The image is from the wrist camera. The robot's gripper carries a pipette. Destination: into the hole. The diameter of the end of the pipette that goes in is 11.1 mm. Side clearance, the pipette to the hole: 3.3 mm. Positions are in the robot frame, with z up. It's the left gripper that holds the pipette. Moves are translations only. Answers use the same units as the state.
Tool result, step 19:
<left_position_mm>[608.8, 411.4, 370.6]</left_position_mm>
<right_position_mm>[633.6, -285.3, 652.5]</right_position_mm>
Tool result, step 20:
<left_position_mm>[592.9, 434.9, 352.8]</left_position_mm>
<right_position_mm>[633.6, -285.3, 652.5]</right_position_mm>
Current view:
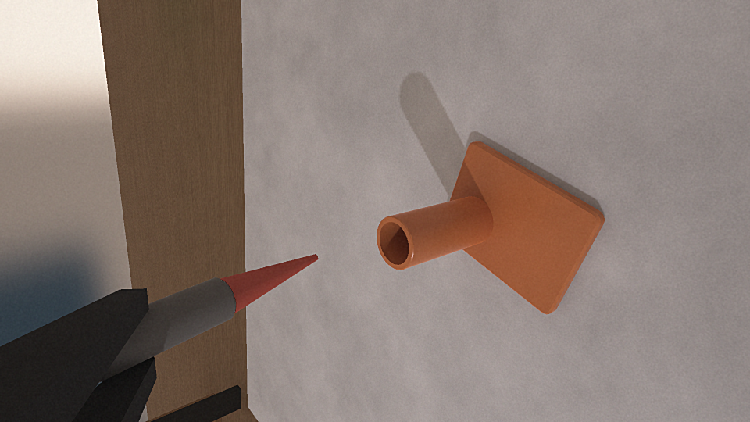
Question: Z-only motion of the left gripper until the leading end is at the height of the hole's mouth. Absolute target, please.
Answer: [592.9, 434.9, 313.2]
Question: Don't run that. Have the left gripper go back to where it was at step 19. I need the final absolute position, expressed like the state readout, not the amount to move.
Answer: [608.8, 411.4, 370.6]
